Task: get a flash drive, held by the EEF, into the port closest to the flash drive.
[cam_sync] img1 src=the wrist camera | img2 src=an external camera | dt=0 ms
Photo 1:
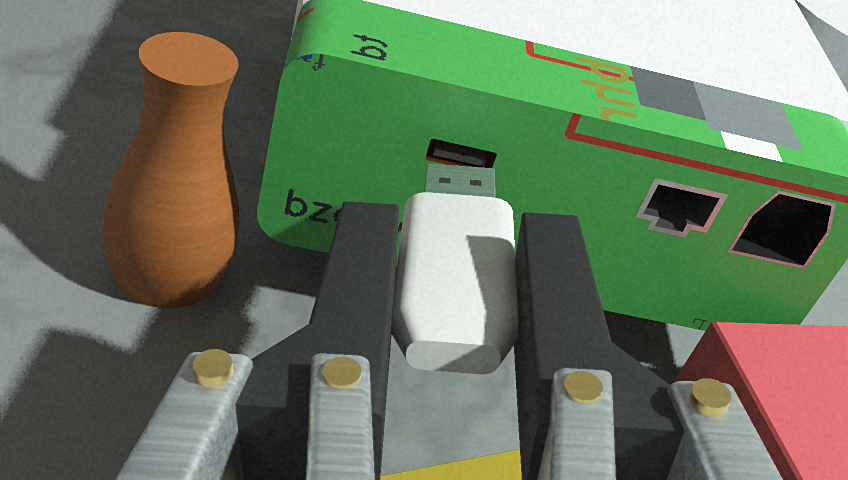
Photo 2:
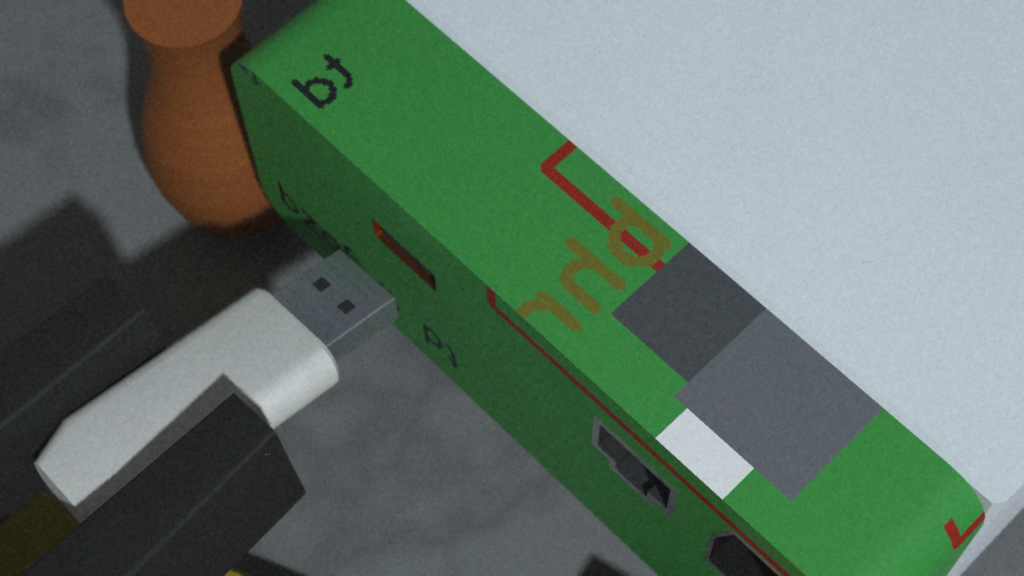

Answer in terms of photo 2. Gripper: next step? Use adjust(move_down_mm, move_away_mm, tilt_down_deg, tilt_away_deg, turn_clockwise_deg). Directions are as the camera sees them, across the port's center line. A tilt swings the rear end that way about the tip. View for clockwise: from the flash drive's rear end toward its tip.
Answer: adjust(0.2, -0.1, 5, 4, 11)
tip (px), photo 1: (459, 176)
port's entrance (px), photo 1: (460, 156)
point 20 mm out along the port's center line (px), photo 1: (460, 226)
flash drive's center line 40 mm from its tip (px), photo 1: (454, 317)
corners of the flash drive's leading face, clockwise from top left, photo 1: (426, 162), (495, 167), (492, 189), (425, 184)
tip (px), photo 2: (369, 282)
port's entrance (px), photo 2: (404, 255)
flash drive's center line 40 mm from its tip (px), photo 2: (122, 457)
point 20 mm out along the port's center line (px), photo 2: (292, 349)
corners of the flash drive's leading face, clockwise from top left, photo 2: (339, 247), (396, 296), (399, 318), (343, 268)
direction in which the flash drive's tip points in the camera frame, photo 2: [0.74, -0.55, 0.39]
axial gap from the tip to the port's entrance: 6.2 mm
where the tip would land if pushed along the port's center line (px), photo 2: (403, 254)
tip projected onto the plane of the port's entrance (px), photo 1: (459, 156)
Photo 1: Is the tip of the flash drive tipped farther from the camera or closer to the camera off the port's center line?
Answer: farther
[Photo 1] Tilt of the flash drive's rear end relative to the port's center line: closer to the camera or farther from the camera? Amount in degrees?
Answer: closer, 6 degrees
